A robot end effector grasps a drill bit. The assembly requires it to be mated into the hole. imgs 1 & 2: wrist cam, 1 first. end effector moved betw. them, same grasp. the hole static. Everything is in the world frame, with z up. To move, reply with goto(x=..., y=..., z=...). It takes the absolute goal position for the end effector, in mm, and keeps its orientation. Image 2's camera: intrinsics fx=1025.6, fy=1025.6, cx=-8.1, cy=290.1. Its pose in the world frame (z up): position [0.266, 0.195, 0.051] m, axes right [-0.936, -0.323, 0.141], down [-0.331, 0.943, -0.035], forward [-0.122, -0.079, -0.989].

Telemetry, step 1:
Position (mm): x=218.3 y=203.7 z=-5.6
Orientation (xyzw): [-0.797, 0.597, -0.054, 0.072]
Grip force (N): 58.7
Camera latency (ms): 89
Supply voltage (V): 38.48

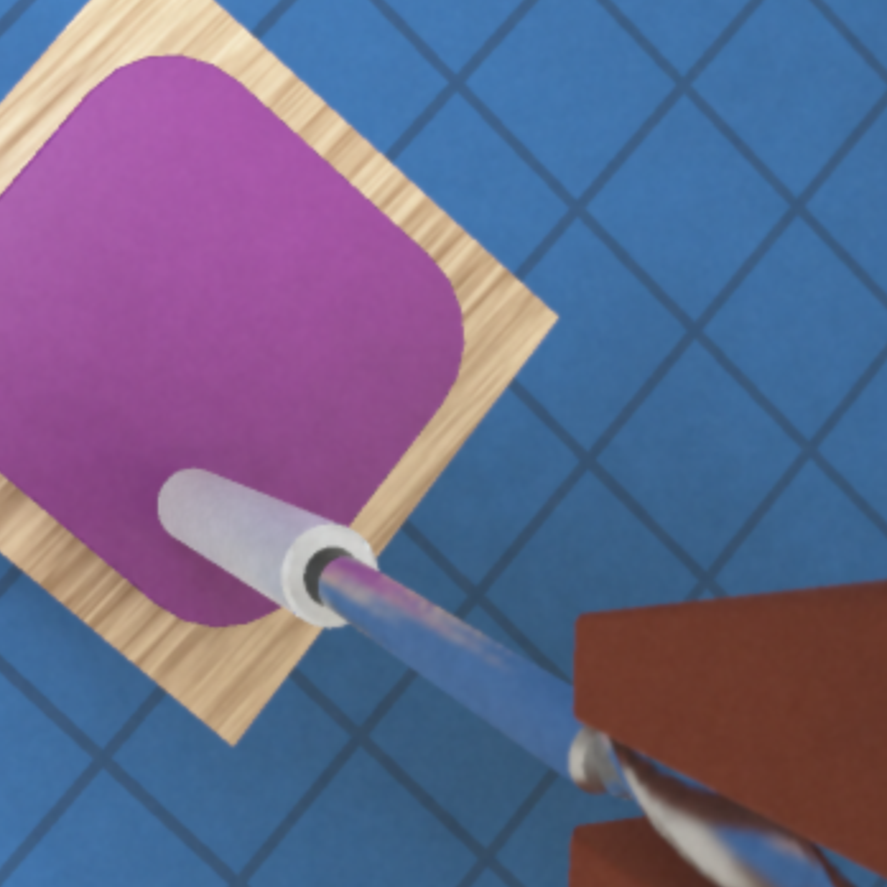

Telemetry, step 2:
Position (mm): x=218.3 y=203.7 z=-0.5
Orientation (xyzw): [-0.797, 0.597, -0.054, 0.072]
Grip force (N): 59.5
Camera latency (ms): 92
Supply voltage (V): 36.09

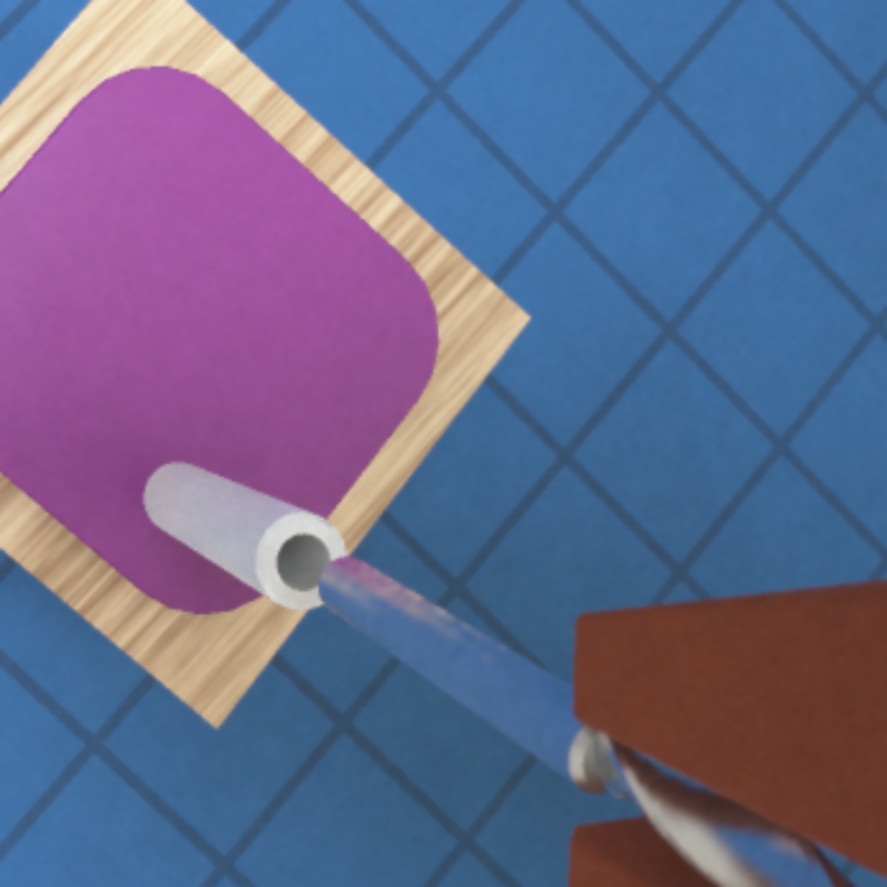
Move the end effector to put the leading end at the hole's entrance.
goto(x=218.3, y=203.6, z=-7.1)

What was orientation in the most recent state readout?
[-0.797, 0.597, -0.054, 0.072]

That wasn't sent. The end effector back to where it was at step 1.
goto(x=218.3, y=203.7, z=-5.6)
